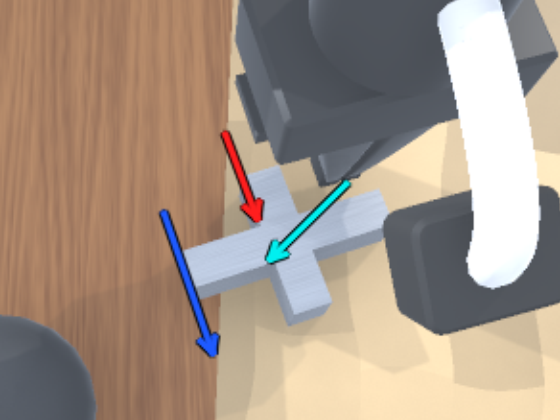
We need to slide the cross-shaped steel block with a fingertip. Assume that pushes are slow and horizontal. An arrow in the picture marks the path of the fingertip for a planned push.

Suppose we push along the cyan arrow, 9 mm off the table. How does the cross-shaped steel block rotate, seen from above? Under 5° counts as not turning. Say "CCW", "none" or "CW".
none
